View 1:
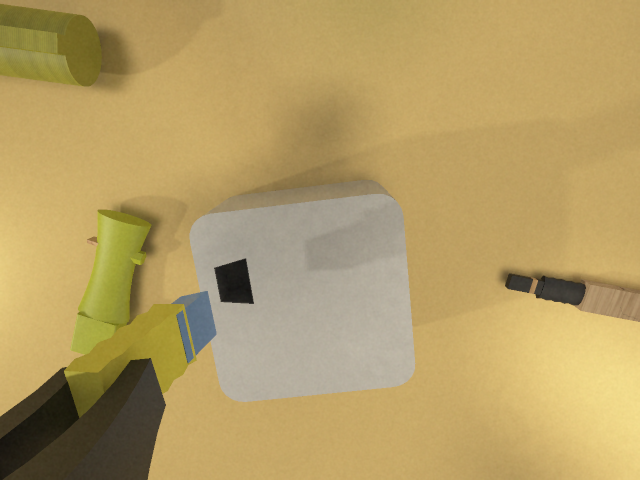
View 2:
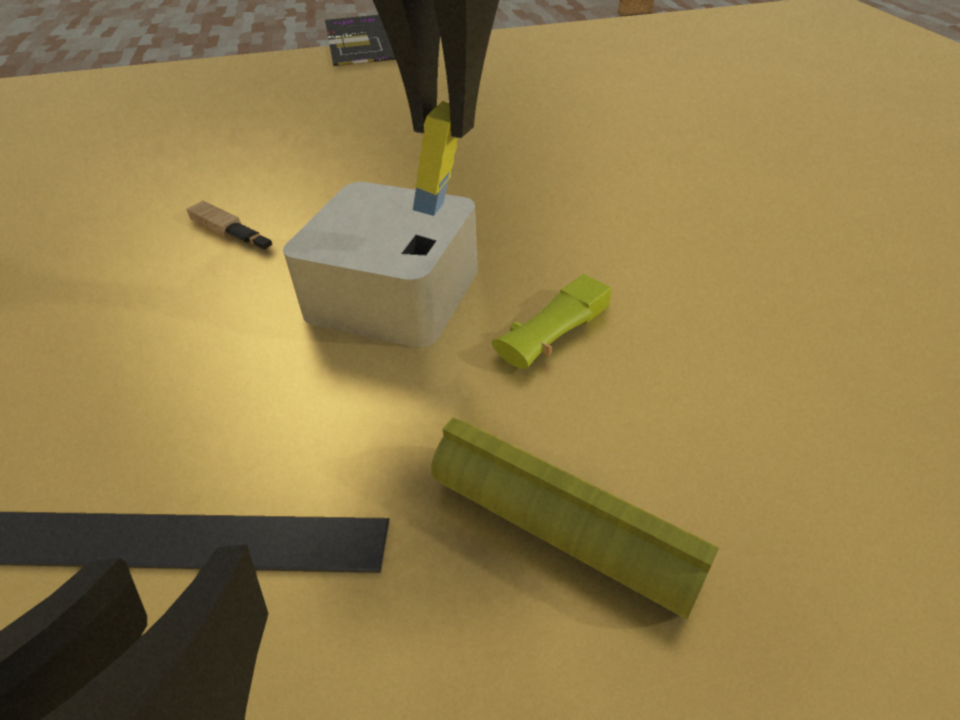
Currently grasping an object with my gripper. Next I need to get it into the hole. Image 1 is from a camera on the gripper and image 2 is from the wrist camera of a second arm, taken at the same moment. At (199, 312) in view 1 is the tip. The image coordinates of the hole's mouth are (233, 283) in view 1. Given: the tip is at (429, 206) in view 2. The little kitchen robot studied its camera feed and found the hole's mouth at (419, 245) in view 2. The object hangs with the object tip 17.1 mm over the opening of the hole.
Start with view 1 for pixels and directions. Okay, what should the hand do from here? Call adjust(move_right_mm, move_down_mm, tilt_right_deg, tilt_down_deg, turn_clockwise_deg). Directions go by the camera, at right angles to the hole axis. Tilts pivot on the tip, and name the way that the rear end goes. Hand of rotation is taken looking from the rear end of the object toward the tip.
adjust(5.0, -1.2, 14, -3, 0)

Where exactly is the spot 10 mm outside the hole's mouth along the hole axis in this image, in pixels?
(225, 296)

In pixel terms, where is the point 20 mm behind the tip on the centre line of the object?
(148, 355)

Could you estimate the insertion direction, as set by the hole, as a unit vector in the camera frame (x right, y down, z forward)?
[0.01, -0.24, 0.97]

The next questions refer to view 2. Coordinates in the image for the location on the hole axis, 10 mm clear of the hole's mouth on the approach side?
(417, 222)

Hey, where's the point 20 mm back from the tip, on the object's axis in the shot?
(437, 156)

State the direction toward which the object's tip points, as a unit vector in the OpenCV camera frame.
[-0.21, 0.66, 0.72]

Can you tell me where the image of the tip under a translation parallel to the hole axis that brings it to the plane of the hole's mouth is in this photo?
(433, 247)

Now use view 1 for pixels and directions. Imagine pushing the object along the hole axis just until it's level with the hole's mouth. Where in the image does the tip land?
(216, 287)
